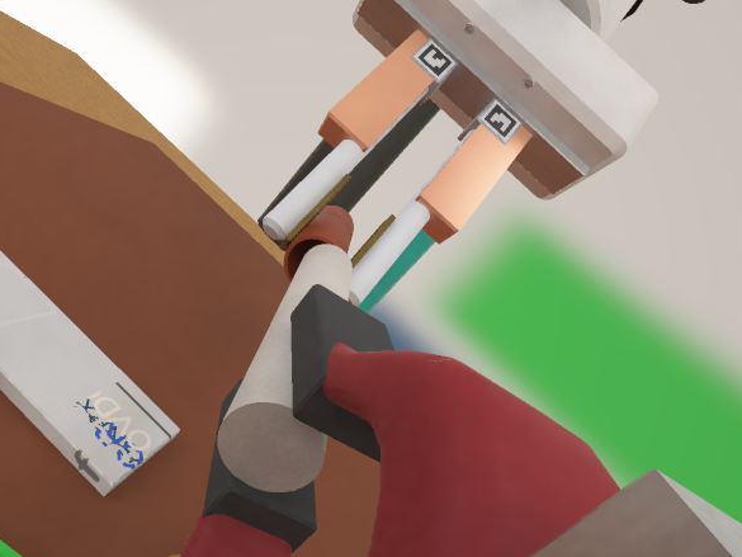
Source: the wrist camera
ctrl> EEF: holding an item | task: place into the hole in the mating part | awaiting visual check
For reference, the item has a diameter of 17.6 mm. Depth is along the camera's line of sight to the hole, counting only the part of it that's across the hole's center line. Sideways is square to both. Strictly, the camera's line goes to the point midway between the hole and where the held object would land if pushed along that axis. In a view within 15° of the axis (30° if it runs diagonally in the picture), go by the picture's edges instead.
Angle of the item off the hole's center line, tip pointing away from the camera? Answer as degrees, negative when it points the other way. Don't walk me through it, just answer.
-1
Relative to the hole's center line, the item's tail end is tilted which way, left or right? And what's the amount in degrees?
1° right
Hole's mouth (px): [312, 264]
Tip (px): [326, 269]
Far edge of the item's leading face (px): [316, 290]
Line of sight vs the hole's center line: 18°
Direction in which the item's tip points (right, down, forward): [0.16, -0.36, 0.92]
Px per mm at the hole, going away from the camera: 2.8
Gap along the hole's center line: 0 mm
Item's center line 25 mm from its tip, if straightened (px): [317, 292]
